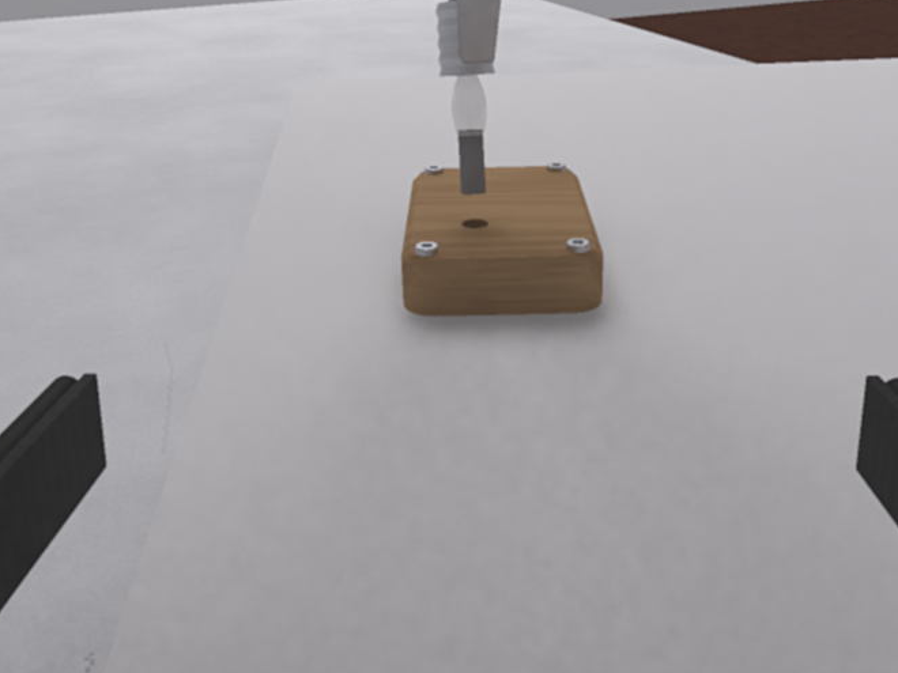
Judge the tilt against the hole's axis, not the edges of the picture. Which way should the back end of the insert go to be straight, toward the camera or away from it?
Toward the camera, by 13°.
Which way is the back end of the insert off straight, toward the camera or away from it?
Away from the camera, by 13°.
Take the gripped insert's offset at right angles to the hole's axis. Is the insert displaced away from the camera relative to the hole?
Yes
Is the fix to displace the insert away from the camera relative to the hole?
No
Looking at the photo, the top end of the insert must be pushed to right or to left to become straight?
right
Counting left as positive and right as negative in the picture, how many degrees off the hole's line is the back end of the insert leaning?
2°
